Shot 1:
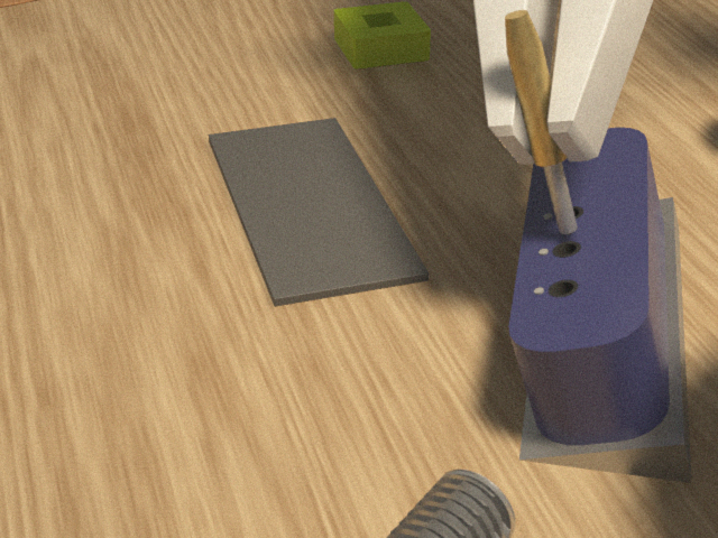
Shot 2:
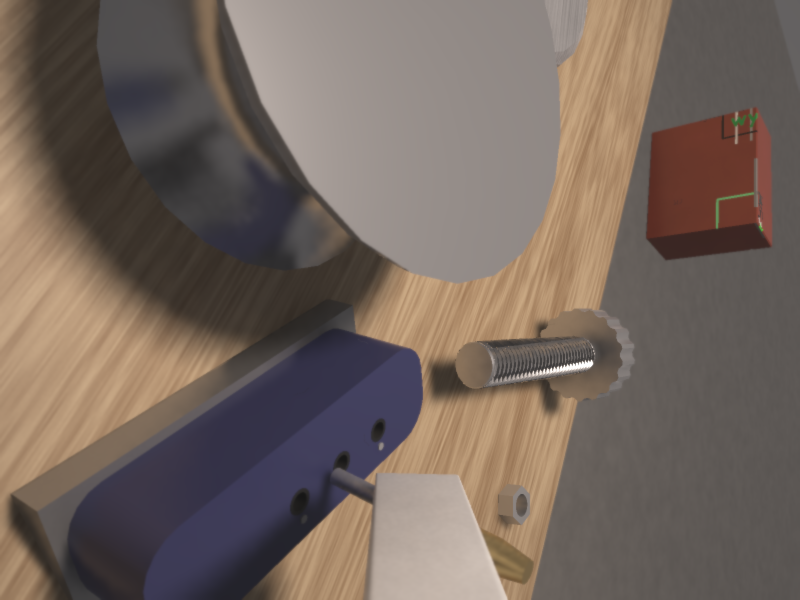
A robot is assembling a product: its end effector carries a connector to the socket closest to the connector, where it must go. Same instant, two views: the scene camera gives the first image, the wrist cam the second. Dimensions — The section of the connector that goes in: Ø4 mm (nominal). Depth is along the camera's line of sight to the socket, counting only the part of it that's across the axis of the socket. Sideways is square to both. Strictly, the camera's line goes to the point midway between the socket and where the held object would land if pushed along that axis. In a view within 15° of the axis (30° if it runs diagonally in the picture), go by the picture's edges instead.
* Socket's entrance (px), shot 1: (566, 249)
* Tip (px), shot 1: (568, 231)
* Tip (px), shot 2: (333, 475)
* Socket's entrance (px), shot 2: (341, 463)
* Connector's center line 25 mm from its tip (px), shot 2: (420, 518)
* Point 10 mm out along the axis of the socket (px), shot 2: (375, 477)
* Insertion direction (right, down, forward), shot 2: [-0.82, -0.19, 0.54]
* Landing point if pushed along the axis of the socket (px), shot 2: (329, 473)
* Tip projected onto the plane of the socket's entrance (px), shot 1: (570, 237)

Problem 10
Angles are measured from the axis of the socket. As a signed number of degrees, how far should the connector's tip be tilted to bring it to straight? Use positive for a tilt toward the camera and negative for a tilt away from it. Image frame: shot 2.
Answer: +2°

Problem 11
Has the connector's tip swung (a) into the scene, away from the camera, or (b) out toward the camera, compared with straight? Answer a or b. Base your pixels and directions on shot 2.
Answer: a

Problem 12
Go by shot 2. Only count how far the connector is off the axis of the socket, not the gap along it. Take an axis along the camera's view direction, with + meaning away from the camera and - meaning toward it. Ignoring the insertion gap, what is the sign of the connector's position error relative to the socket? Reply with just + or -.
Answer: -

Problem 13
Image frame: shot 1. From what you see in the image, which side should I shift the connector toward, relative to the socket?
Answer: The left

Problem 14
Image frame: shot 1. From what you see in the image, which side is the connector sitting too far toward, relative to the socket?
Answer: The right
